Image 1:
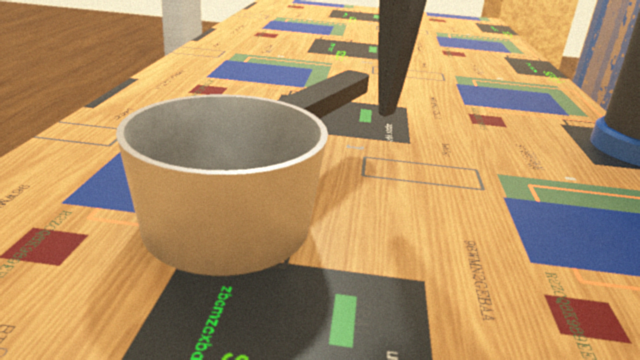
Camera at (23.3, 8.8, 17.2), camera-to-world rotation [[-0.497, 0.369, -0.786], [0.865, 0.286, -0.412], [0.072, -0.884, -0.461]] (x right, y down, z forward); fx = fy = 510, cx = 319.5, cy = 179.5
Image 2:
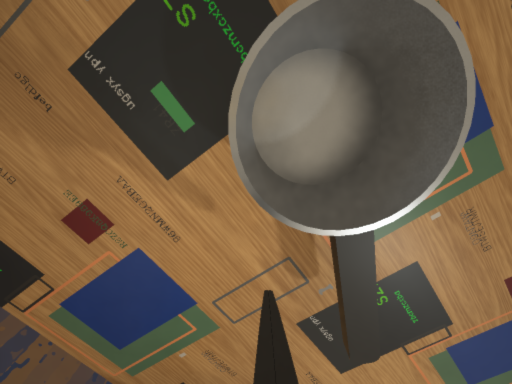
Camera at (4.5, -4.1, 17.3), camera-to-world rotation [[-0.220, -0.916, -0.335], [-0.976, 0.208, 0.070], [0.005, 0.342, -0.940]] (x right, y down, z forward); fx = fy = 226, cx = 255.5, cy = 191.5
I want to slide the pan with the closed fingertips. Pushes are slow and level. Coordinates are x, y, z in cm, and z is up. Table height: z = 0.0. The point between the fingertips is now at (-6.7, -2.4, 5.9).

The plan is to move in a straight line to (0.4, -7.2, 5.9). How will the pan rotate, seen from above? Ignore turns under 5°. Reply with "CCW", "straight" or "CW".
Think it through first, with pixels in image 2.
The push goes from (267, 295) to (327, 176).
In image 2, it goes mostly up.
The center of mass is at (327, 138). Projected to the push's height, it's at (346, 146).
The push's line passes through the center of mass.
Pushing up, through the center of mass, slides it with almost no turn.
Answer: straight
